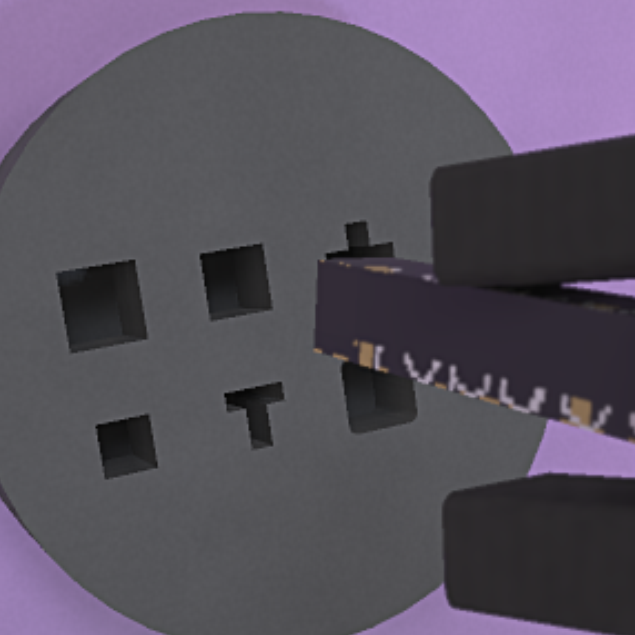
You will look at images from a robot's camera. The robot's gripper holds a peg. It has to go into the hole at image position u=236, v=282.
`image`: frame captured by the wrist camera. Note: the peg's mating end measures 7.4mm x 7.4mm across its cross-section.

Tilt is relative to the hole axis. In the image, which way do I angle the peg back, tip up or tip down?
Tip down
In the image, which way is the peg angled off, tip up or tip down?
Tip up
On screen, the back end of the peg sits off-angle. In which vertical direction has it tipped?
Down
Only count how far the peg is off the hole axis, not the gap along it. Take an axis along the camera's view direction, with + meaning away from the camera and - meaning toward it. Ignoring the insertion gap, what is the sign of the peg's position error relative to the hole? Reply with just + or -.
-
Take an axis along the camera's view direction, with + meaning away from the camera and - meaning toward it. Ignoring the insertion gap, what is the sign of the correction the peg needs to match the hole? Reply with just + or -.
+
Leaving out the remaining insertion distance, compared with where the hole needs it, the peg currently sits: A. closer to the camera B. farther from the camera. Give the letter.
A
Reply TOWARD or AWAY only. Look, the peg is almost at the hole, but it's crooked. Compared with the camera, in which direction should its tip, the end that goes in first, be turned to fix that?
AWAY
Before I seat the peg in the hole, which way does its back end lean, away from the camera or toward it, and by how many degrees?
Away from the camera, by 12 degrees.
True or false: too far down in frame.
True
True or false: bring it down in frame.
False
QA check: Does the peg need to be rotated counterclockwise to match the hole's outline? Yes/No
Yes
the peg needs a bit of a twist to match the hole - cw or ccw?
ccw
